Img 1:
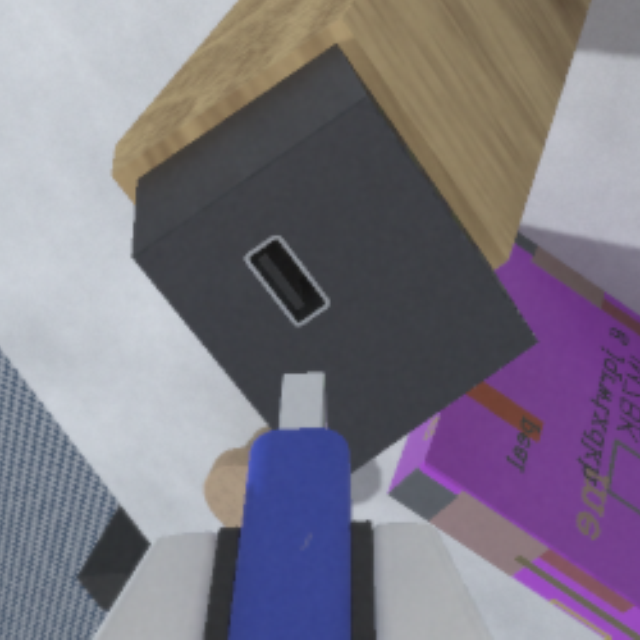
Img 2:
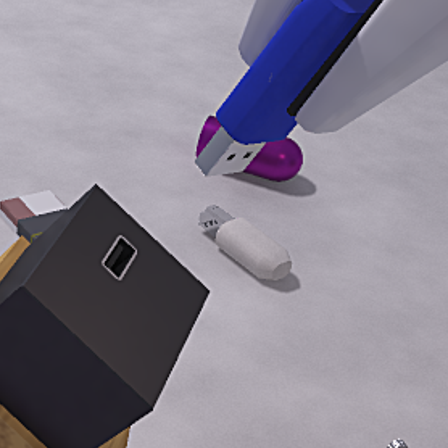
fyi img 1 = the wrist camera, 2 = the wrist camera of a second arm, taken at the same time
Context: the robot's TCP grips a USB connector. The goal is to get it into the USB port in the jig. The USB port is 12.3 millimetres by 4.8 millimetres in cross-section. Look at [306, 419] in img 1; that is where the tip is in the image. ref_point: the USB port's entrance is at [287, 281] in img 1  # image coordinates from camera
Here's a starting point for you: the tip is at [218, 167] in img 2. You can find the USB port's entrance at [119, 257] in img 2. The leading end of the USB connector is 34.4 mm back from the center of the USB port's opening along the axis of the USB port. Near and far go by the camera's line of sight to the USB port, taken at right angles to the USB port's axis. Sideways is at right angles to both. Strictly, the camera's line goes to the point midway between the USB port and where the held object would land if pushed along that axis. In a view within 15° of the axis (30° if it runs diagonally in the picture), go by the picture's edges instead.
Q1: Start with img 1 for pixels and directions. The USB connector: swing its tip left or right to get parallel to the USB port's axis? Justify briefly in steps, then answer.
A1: Tip at [306, 419]
20 mm back along its center line: [299, 557]
If it were straight, that would be at [330, 537]
The difference has a component of 35.2 px left
At about 11.03 px/mm, that's 35.2 / 11.03 = 3.2 mm
Its tail end leans asin(3.2 / 20) = 9° that way, so its tip points right
Final answer: Left
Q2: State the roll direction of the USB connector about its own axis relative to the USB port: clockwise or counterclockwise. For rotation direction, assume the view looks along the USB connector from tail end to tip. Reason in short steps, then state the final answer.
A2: Across its tip, its midline runs from [285, 419] to [326, 418]
Matched to the USB port, that would run from [288, 428] to [323, 409]
So it's rolled about 31° clockwise
Final answer: Clockwise
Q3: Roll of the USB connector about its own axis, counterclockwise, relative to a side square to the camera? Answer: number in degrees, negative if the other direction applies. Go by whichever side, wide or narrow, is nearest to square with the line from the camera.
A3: +5
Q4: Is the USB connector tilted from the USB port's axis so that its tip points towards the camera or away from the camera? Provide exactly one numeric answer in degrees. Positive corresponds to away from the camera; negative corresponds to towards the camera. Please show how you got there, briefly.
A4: If it were straight, the USB connector would be seen about 32° from end-on
It's seen about 37° from end-on
Its tail end leans 37 - 32 = 5° away from the camera, so its tip points towards the camera
Final answer: -5
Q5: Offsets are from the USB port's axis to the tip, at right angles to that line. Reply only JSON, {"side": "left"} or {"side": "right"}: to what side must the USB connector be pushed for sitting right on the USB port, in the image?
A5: {"side": "right"}
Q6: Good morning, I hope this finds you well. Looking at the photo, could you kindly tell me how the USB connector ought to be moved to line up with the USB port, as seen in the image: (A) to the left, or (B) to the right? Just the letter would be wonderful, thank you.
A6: B
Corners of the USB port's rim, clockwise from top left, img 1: [247, 257], [276, 237], [326, 303], [298, 323]
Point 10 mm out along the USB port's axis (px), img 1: [295, 314]
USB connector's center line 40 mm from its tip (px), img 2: [332, 22]
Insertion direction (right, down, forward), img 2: [-0.53, 0.56, 0.63]
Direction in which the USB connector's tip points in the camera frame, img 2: [-0.40, 0.67, 0.63]
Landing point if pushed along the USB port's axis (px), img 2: [117, 252]
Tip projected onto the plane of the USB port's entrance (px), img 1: [277, 281]
